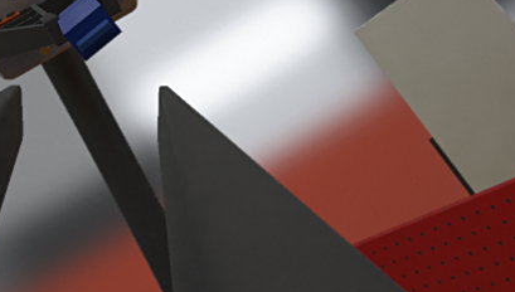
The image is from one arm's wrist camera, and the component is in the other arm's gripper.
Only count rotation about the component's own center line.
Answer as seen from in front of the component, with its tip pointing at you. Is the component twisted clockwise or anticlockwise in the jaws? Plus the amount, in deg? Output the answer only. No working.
Anticlockwise, 11°
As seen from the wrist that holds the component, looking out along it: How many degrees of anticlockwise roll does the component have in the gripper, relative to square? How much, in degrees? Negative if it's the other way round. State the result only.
-11
